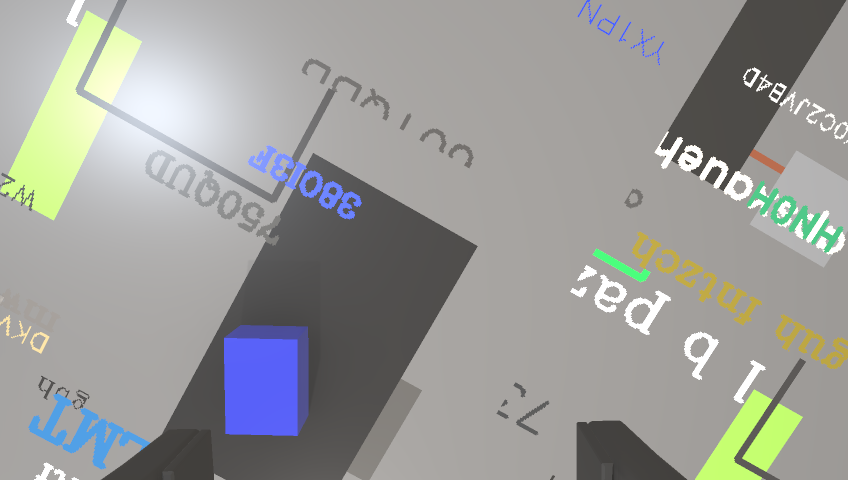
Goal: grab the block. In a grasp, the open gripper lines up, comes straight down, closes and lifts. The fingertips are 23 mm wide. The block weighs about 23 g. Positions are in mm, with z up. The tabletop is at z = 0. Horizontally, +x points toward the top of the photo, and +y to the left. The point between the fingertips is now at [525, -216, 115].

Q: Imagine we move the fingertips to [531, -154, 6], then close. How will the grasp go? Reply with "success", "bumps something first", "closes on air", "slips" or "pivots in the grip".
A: success

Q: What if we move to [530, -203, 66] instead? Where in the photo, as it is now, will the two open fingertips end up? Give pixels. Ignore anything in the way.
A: [231, 381] and [495, 376]

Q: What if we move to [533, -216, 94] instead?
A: [243, 406] and [556, 399]
